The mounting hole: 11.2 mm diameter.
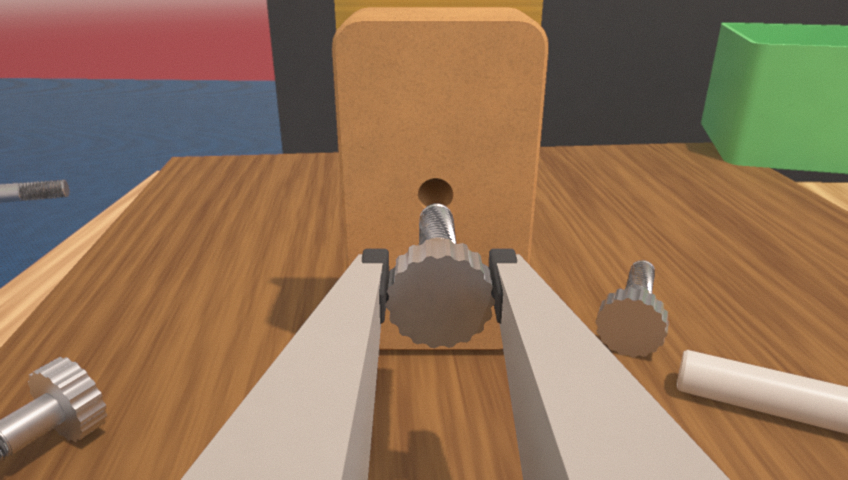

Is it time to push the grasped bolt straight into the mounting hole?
Yes. It's lined up and straight, so slide it straight in.
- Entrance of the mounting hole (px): [435, 194]
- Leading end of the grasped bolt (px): [436, 219]
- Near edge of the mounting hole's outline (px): [434, 178]
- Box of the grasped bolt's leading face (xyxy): [419, 203, 453, 234]
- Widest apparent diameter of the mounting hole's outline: 36 px
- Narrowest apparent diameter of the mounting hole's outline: 33 px
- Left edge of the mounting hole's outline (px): [417, 195]
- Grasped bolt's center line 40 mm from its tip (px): [439, 291]
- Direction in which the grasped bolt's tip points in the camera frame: [0.00, -0.44, 0.90]
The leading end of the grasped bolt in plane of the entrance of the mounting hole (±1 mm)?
No
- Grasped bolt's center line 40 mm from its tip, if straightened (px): [439, 291]
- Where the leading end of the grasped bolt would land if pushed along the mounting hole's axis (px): [435, 195]
